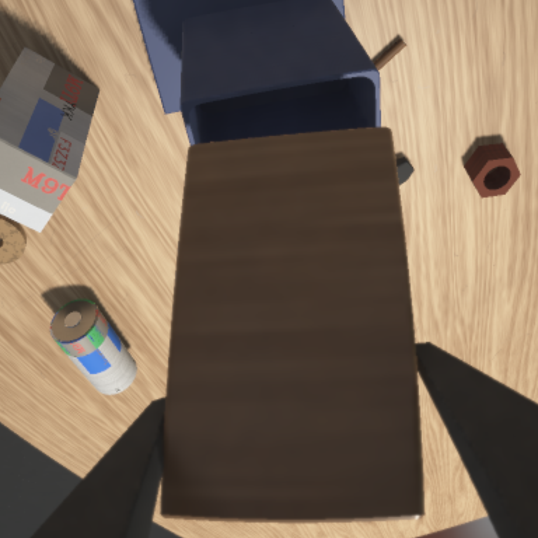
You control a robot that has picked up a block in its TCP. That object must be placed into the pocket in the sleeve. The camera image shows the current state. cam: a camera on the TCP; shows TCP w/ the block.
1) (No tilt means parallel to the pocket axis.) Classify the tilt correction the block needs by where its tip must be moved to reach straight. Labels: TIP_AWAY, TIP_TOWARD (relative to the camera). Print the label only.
TIP_AWAY

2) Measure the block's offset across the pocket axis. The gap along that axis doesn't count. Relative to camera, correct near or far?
Far

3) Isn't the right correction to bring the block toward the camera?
No

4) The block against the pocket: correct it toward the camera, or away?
away

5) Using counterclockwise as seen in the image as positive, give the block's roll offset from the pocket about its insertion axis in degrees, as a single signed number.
3

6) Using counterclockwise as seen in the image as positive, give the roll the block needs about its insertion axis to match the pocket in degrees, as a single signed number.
-3

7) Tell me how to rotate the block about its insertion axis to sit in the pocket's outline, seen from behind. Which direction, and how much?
Clockwise, 3 degrees

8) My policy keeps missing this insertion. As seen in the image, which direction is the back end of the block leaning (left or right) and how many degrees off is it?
Left, 12 degrees

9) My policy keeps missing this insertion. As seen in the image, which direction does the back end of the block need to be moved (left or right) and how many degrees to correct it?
Right, 12 degrees
